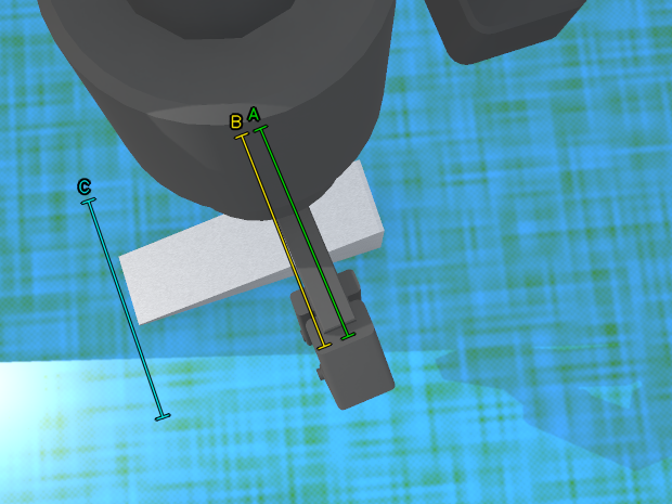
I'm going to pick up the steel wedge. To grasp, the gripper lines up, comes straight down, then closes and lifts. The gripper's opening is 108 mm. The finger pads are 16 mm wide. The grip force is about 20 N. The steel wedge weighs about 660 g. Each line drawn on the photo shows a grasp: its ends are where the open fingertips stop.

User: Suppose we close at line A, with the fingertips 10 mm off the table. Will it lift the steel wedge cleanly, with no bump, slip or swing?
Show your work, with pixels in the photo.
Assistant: Open fingertips: (260, 128) and (348, 336)
Way in: clear.
The fingers overlap it by 22 mm from their tips.
Width at the pads: 34 mm
Once gripped, the pads press on it about 5° from head-on.
Weight: about 660 g
Center of mass: (283, 236), 10 mm horizontally from the middle of where it's gripped
The pads can hold that.
Answer: Yes
